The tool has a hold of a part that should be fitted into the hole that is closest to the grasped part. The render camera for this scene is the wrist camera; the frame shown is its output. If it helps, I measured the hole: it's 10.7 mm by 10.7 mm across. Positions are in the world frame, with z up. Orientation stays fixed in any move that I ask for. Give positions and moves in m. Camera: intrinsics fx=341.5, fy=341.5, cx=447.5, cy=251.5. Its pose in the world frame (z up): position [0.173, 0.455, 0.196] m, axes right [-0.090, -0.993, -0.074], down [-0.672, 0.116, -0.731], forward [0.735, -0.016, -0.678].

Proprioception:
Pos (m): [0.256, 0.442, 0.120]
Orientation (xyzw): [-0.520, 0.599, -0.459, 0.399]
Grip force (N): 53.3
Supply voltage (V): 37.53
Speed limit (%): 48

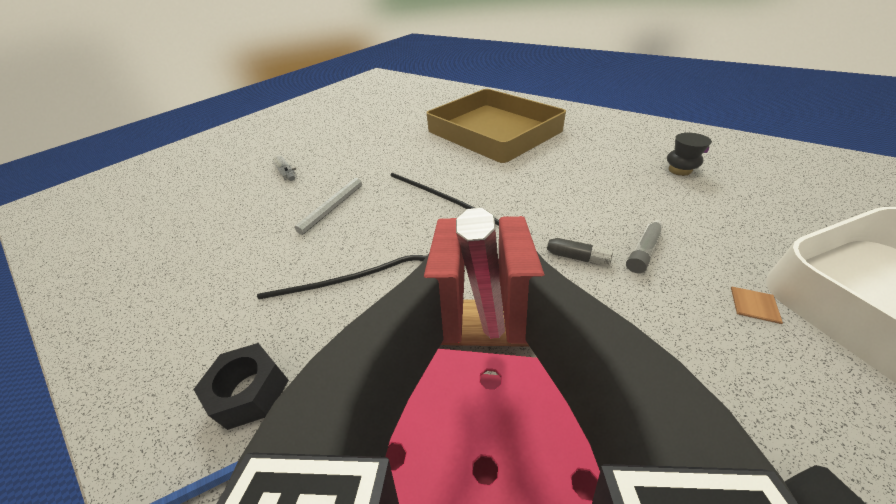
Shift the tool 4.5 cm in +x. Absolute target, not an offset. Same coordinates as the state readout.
[0.301, 0.442, 0.120]

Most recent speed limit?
48%
